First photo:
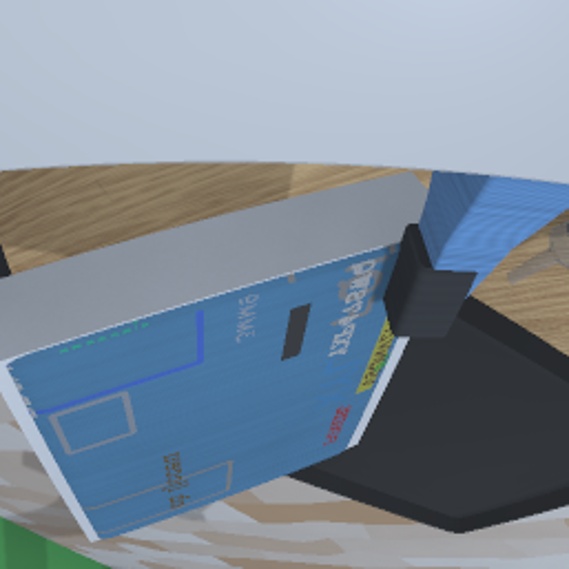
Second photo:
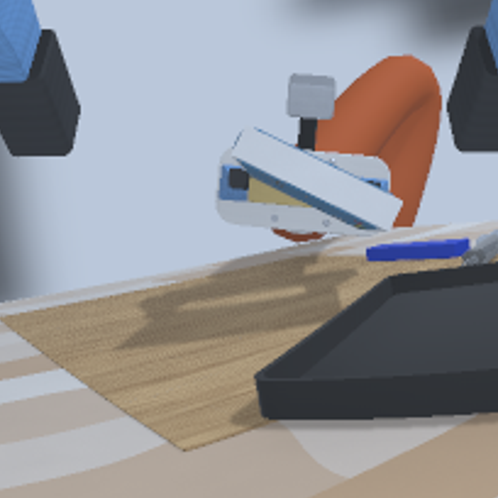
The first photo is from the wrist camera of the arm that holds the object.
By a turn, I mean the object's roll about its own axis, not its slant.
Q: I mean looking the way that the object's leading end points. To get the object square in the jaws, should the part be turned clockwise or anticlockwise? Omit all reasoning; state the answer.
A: Clockwise
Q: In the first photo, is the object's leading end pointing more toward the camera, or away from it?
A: Away
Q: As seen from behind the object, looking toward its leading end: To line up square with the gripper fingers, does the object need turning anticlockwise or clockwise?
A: Clockwise
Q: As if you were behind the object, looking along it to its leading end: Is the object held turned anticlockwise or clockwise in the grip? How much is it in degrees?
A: Anticlockwise, 21°
